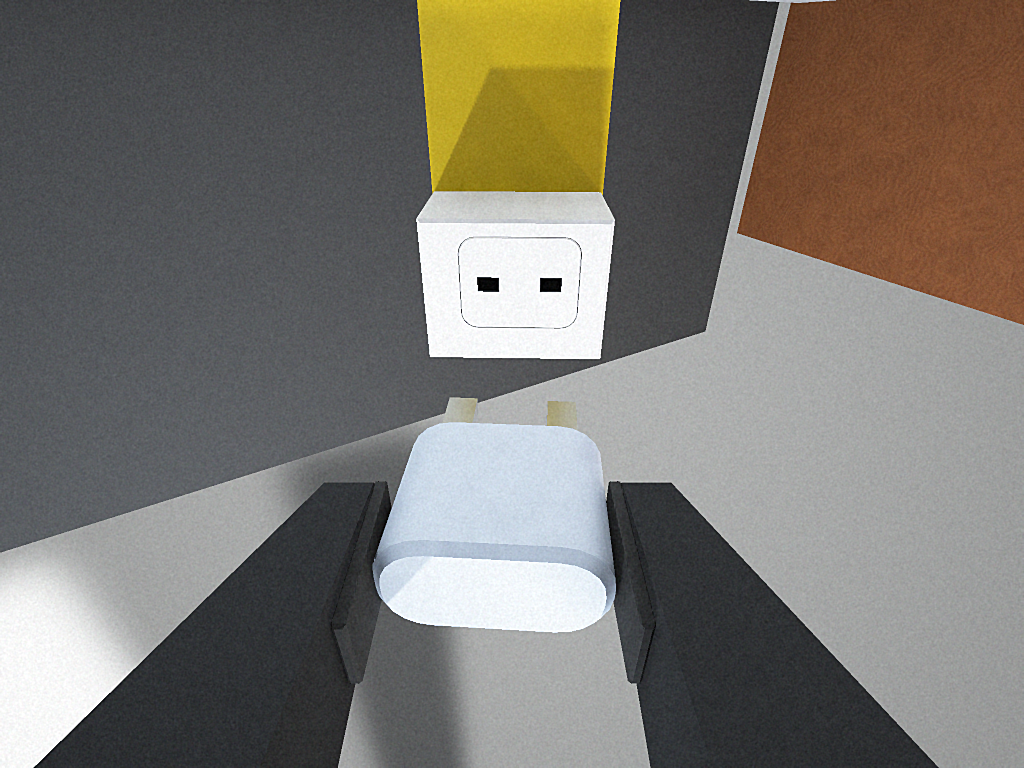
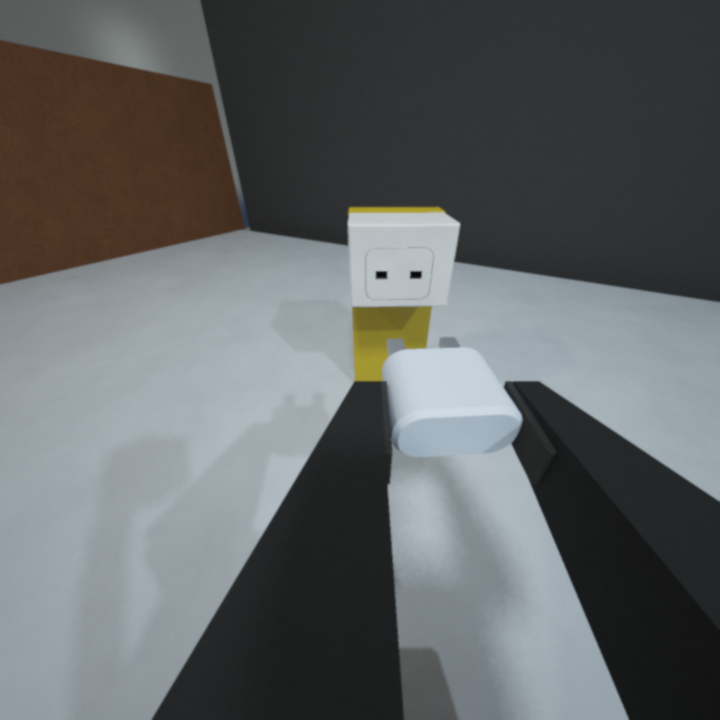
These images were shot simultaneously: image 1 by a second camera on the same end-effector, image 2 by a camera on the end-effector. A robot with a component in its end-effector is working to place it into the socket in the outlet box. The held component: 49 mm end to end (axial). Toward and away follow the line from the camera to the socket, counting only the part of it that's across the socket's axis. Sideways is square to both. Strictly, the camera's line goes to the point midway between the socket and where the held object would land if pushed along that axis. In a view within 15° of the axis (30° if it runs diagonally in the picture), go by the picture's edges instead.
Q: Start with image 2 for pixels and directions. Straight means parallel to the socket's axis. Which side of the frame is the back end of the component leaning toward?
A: Right

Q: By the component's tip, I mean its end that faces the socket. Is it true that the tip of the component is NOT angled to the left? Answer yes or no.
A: no

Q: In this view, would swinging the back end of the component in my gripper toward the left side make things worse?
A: No

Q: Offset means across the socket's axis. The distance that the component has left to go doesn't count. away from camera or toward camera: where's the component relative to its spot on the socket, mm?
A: away from camera, 2 mm

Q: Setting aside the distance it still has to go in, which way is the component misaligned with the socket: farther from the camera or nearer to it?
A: Farther
